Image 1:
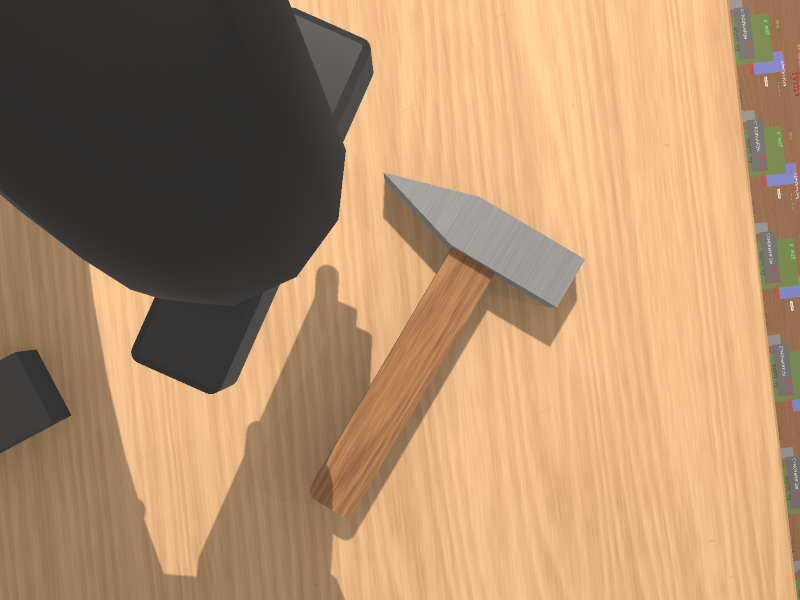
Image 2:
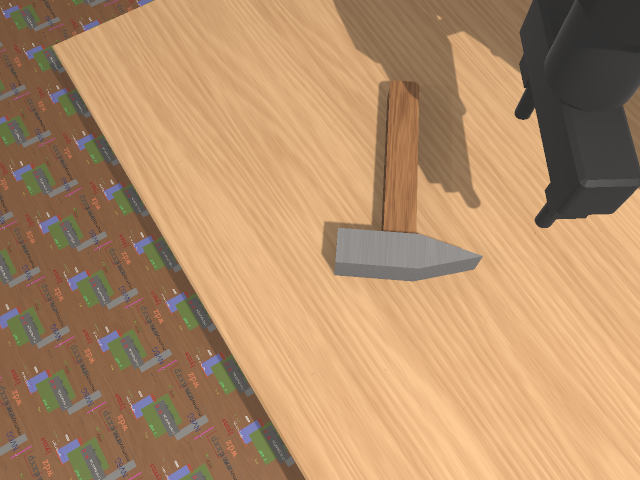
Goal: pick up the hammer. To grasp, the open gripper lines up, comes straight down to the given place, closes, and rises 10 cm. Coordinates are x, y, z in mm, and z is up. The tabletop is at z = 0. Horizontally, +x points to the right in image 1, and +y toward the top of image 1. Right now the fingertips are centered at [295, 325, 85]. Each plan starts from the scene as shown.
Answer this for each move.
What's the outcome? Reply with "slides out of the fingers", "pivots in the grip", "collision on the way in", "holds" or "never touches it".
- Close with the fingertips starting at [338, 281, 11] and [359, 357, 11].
pivots in the grip
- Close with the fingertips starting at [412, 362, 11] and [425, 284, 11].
pivots in the grip
